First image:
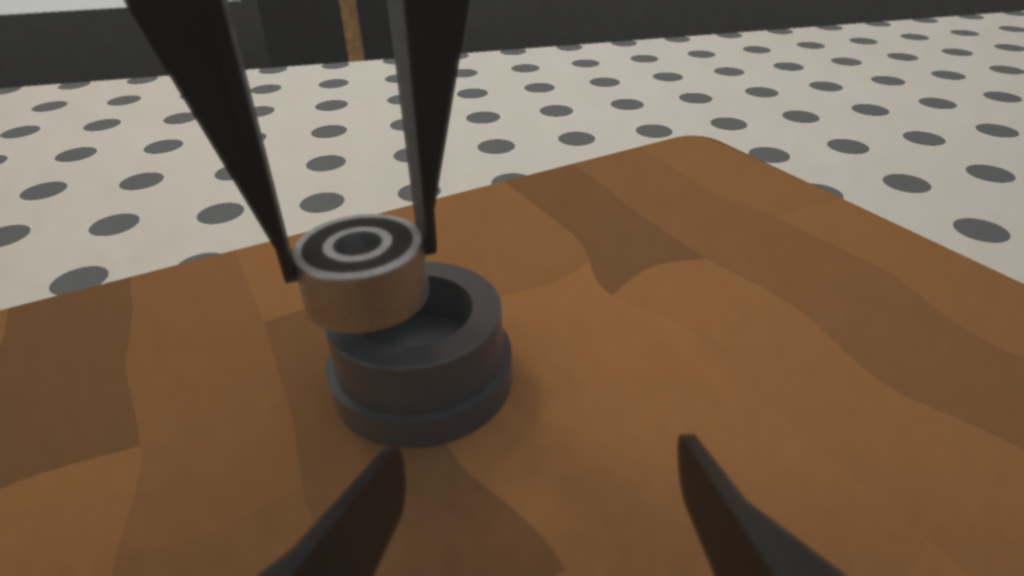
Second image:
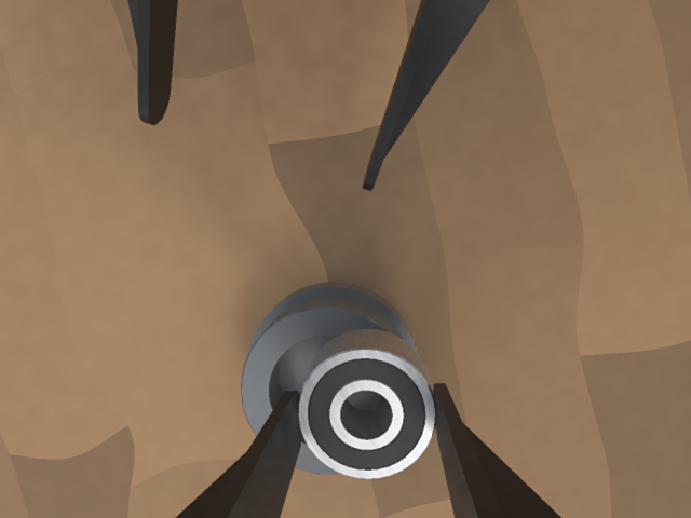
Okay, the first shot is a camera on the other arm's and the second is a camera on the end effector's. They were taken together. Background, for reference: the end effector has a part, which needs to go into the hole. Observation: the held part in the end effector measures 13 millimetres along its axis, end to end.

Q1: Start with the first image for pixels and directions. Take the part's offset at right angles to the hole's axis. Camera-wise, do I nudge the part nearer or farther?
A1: farther
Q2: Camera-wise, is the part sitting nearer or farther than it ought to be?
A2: nearer
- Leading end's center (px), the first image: (367, 295)
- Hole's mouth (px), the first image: (413, 308)
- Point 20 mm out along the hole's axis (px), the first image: (403, 232)
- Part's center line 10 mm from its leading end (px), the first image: (359, 254)
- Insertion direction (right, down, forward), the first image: [0.02, 0.82, 0.58]
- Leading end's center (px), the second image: (367, 389)
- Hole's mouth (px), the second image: (326, 392)
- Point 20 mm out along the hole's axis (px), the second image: (316, 431)
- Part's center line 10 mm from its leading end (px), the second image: (366, 409)
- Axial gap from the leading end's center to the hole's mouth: 9 mm
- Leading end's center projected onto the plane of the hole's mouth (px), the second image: (368, 374)
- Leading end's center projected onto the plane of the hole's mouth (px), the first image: (373, 328)
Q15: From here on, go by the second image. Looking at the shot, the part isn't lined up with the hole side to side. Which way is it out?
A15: Right
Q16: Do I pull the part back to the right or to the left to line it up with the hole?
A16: left
